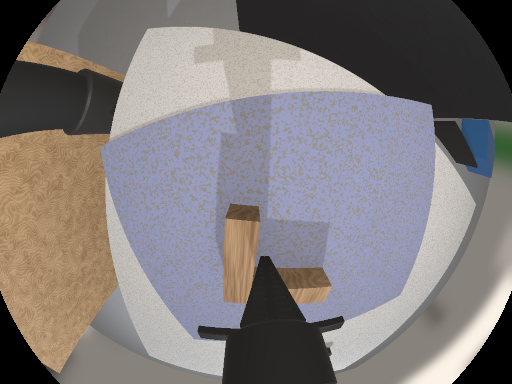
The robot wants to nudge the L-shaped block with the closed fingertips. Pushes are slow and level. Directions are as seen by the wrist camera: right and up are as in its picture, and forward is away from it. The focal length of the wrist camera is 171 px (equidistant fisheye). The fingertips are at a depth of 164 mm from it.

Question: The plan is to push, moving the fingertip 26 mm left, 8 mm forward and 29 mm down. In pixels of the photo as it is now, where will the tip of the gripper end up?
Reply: [240, 278]

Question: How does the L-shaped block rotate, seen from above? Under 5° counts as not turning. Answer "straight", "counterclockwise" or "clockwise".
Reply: counterclockwise
